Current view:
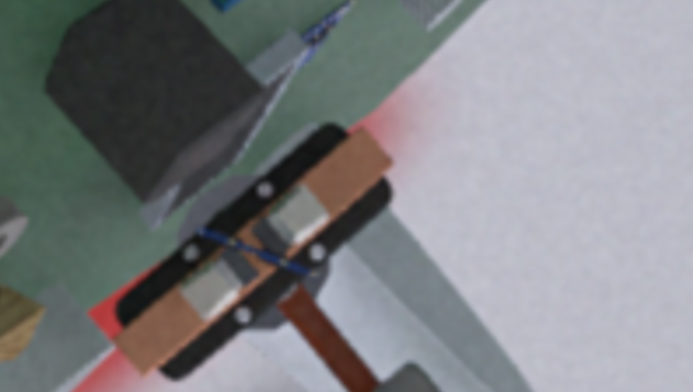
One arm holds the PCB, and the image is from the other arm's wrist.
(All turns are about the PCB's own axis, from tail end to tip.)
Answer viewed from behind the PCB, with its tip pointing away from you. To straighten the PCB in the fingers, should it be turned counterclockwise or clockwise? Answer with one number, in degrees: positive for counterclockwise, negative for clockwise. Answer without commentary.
28
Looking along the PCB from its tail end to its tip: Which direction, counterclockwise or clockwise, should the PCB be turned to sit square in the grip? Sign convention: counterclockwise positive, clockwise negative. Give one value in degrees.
28
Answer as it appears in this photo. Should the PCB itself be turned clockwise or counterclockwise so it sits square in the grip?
clockwise
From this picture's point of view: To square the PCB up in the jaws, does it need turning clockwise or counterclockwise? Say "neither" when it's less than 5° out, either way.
clockwise
